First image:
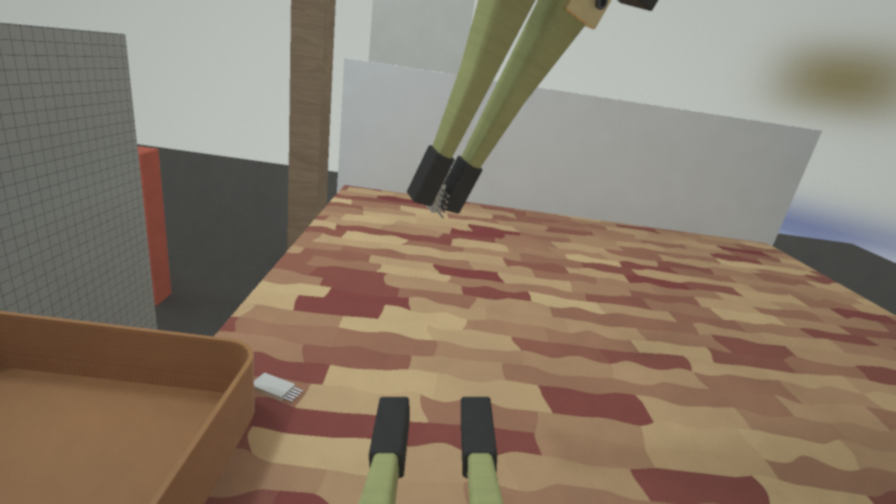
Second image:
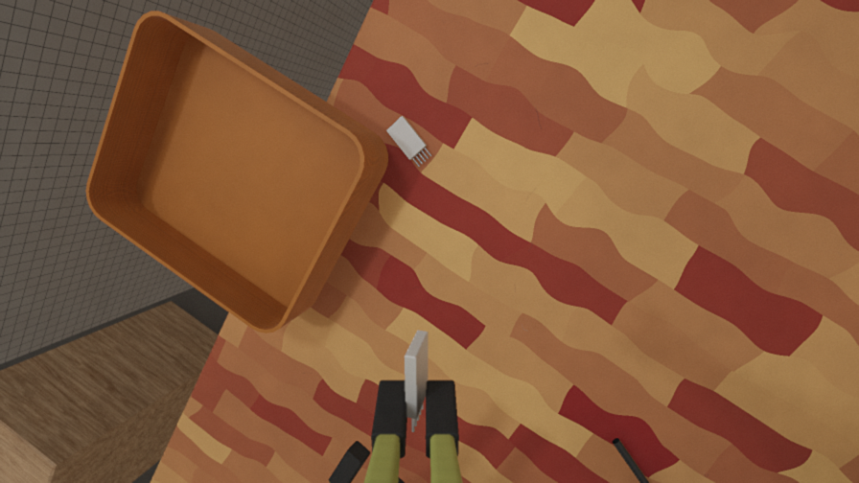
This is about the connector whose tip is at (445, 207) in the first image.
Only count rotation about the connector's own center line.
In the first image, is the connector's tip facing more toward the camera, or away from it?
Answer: Toward

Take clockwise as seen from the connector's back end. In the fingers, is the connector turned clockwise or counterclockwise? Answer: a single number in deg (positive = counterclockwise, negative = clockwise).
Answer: -15

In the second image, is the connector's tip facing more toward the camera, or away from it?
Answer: Away
